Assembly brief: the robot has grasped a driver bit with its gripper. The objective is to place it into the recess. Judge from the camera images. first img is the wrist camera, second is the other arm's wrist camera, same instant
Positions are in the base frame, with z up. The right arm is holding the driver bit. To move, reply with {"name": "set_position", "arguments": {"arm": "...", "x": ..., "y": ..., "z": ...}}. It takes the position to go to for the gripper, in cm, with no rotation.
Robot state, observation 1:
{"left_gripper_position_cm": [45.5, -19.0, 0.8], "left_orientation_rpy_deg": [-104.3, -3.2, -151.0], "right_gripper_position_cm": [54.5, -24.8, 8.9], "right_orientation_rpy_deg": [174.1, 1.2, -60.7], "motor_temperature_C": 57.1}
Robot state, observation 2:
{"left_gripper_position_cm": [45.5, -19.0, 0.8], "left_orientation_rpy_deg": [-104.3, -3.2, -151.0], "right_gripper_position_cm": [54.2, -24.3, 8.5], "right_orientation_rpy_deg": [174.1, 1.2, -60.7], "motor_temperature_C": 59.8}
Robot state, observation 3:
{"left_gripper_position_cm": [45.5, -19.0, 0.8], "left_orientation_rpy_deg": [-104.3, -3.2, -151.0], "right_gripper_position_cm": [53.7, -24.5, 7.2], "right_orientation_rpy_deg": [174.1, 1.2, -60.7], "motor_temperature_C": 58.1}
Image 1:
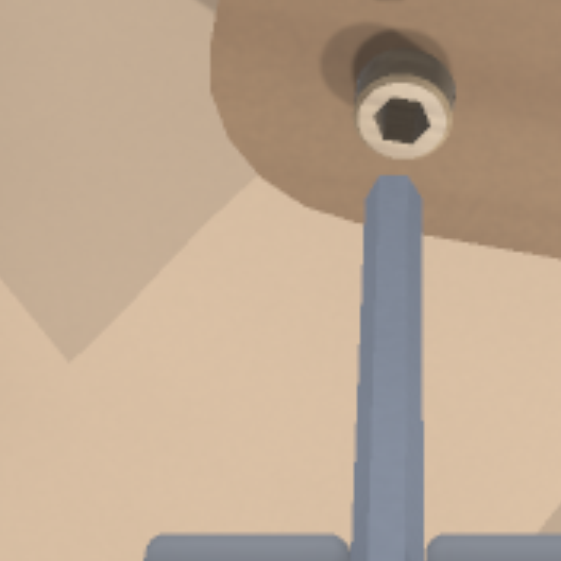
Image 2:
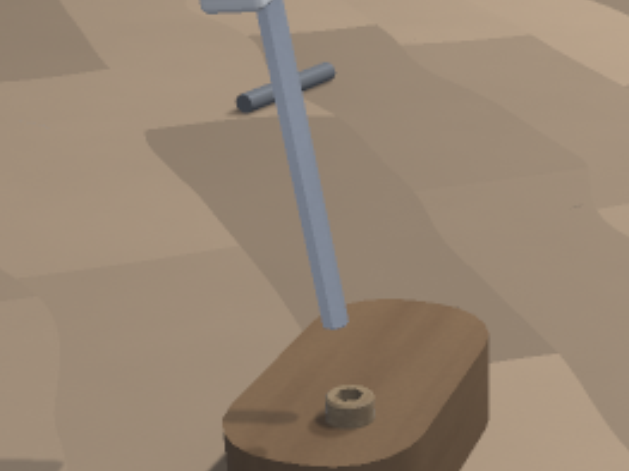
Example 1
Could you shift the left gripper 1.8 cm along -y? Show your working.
Now at [45.5, -19.0, 0.8]
Move by [0.0, -1.8, 0.0]
x: 45.5 + 0.0 = 45.5
y: -19.0 - 1.8 = -20.8
z: 0.8 + 0.0 = 0.8
Final answer: {"name": "set_position", "arguments": {"arm": "left", "x": 45.5, "y": -20.8, "z": 0.8}}
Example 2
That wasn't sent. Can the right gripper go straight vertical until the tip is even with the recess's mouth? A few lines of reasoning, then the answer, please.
Now at [53.7, -24.5, 7.2]
Move by [0.0, 0.0, -1.0]
x: 53.7 + 0.0 = 53.7
y: -24.5 + 0.0 = -24.5
z: 7.2 - 1.0 = 6.2
Final answer: {"name": "set_position", "arguments": {"arm": "right", "x": 53.7, "y": -24.5, "z": 6.2}}
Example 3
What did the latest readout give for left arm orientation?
[-104.3, -3.2, -151.0]
